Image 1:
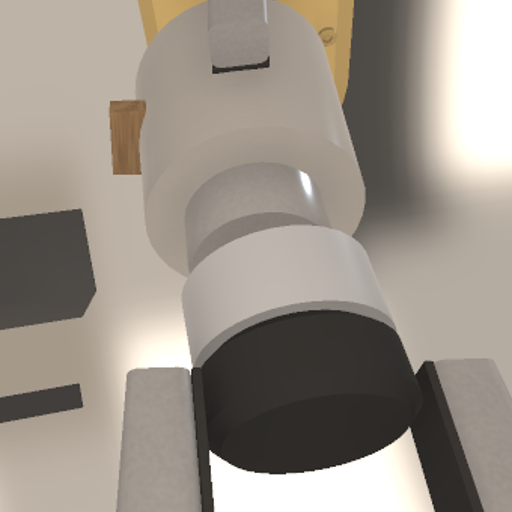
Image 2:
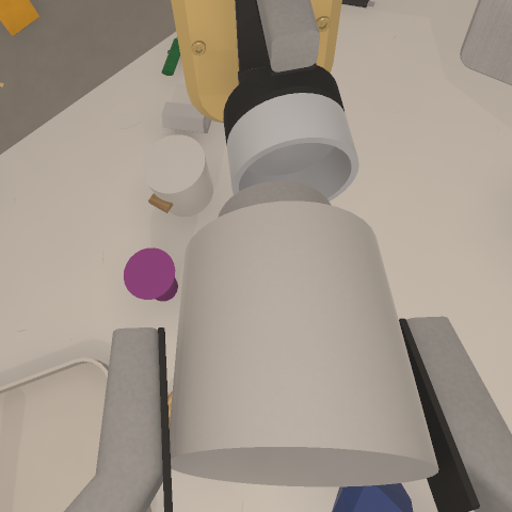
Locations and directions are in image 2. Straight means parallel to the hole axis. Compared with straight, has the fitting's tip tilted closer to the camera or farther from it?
Farther from the camera.
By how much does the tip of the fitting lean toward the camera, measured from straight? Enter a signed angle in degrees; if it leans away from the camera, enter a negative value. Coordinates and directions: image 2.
-6°
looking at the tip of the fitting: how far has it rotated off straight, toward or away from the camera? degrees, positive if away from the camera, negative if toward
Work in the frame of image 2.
+6°
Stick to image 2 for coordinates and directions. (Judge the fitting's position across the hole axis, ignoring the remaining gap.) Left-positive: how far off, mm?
5.7 mm
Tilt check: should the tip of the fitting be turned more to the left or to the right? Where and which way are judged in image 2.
left
